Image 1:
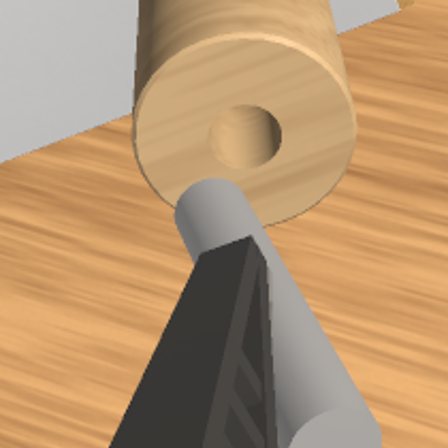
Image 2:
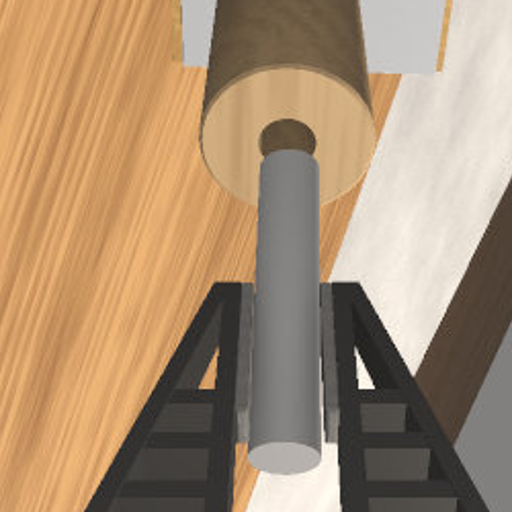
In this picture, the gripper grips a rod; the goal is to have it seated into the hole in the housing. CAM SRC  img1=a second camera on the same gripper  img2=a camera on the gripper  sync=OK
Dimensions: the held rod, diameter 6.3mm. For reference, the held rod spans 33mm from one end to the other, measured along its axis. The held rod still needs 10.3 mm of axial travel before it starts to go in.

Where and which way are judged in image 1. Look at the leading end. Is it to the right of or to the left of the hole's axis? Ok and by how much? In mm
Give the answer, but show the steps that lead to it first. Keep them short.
Leading end at (210,211), hole at (245,137)
Gap along the axis ≈ 10.3 mm
Pushed straight in, it lands at (208,149)
Its miss has a component of 37.4 px left
Scale that way ≈ 11.04 px/mm
Offset = 37.4 / 11.04 = 3.4 mm
Answer: Left, 3.4 mm

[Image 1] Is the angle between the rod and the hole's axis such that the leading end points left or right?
Left

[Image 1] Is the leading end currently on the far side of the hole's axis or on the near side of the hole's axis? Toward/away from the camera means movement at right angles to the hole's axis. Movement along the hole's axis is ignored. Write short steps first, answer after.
Image 1: leading end at (210,211), hole at (245,137)
Image 2: leading end at (289,169), hole at (287,143)
Let g be the gap along the axis, d the offset away from image 1's camera, and s the offset to the right in image 1
s ≈ -3.4 mm
In image 1 it looks 6.0 mm out along the axis: 0.5 g + 0.87 d + 0.02 s = 6.0
In image 2 it looks 2.7 mm out along the axis: 0.55 g - 0.3 d + 0.78 s = 2.7
Solving: g = 10.3 mm, d = 1.1 mm
Answer: Far side

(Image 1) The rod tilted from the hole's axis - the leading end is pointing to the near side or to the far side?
Far side

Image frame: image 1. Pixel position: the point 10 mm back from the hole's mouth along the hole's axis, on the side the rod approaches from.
(250,196)

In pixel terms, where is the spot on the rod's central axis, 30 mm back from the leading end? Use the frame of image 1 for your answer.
(321,422)

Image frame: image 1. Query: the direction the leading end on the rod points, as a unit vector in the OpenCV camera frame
[-0.27, -0.44, 0.85]

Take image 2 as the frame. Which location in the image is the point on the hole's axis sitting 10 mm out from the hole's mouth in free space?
(286,194)

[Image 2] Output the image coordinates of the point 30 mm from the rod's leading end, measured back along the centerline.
(284,428)

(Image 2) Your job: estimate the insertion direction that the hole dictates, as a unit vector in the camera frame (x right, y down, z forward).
[0.00, -0.60, 0.80]

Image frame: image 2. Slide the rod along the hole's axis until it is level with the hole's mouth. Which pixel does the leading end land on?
(289,117)
